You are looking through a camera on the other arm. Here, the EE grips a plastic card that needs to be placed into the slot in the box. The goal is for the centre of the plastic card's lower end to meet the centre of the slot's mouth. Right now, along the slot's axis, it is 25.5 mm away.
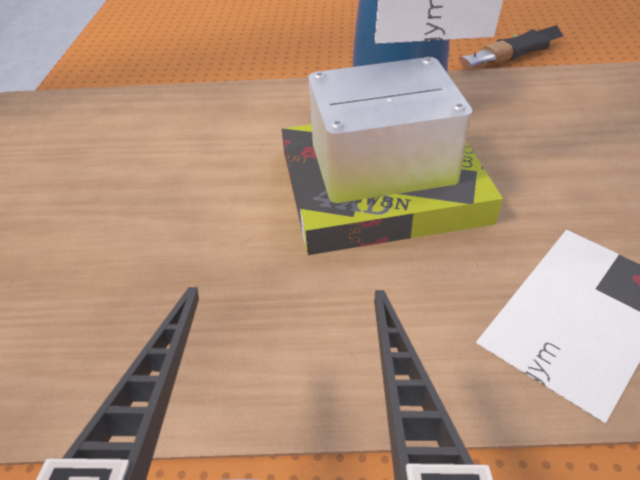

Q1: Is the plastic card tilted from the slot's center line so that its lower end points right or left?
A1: Left
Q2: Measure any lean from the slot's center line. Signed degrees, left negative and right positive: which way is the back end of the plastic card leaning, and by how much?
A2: +2.9°
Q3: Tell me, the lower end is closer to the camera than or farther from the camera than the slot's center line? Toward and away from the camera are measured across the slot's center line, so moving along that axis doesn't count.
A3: Farther
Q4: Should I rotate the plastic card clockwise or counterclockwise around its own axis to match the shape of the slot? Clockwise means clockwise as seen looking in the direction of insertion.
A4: Counterclockwise
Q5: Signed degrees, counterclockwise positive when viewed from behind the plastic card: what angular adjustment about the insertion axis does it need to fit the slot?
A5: +2.3
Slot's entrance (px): [386, 95]
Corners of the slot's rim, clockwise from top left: [330, 102], [440, 87], [442, 89], [331, 104]
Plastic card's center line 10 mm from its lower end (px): [438, 17]
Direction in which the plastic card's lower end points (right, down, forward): [-0.01, 0.70, 0.71]
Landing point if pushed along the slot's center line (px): [429, 91]
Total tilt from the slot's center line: 3.1°
